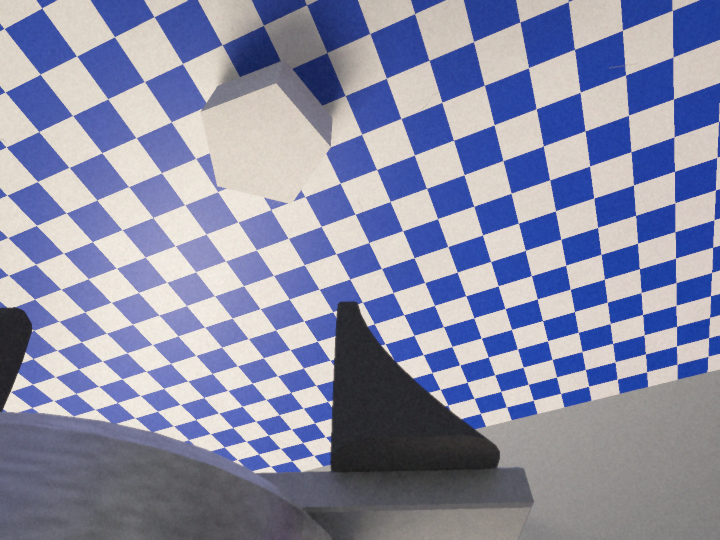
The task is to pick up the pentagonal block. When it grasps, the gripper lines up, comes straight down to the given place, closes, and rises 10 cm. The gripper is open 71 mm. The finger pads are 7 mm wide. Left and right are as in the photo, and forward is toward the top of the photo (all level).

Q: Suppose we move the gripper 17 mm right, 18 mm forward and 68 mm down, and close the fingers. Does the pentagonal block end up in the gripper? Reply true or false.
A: true

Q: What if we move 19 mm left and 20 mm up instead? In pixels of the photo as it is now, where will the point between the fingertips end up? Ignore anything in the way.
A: (59, 386)

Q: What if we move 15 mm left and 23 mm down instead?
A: (148, 256)

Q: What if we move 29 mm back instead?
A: (207, 394)

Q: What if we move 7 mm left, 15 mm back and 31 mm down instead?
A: (198, 280)
